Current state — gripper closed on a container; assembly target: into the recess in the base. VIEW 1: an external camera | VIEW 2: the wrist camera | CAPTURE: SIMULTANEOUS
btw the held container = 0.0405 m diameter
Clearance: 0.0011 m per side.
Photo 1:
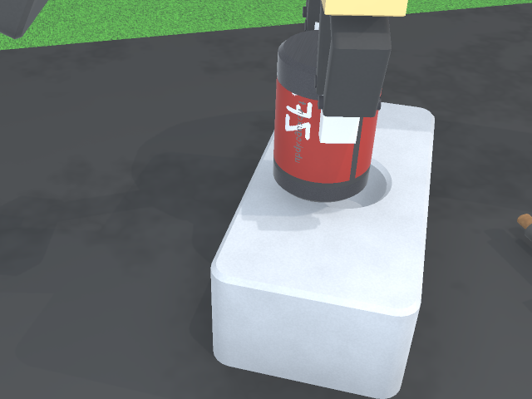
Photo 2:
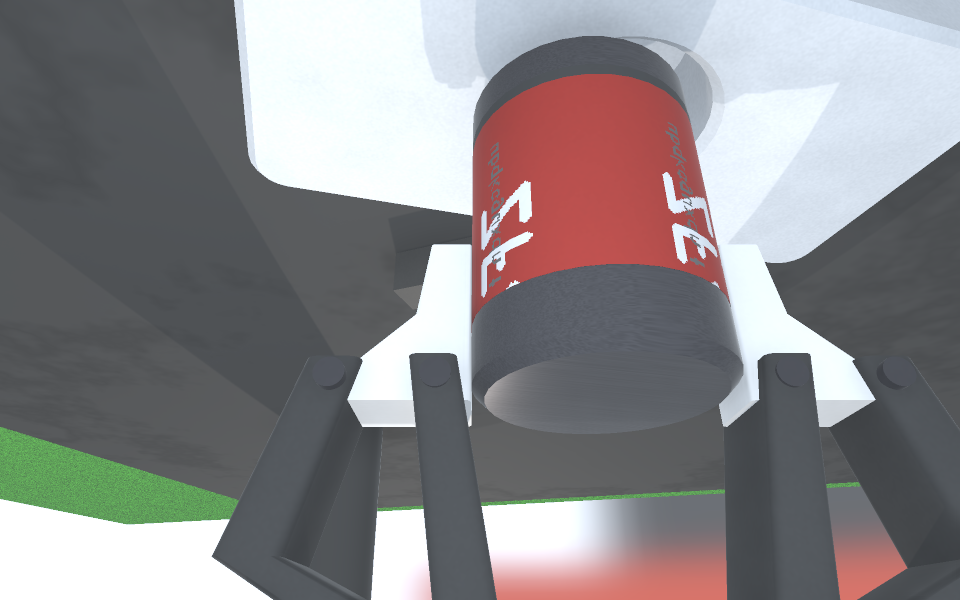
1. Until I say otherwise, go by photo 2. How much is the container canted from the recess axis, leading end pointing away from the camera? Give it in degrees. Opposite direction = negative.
0.0
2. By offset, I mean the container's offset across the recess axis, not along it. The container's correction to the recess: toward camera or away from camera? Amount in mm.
Away from camera, 11.5 mm.
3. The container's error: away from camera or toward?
Toward the camera.
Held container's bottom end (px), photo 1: (320, 176)
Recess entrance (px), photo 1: (338, 176)
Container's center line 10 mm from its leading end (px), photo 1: (321, 157)
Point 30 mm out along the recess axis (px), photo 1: (345, 117)
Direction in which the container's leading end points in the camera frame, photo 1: [-0.03, 0.80, 0.60]
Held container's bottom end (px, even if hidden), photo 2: (575, 116)
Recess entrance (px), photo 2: (609, 128)
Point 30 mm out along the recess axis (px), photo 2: (625, 245)
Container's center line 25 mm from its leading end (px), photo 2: (586, 220)
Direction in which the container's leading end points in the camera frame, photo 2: [0.00, -0.88, 0.48]
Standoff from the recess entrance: 6.1 mm
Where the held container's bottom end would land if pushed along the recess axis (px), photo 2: (573, 94)
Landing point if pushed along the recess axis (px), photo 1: (319, 188)
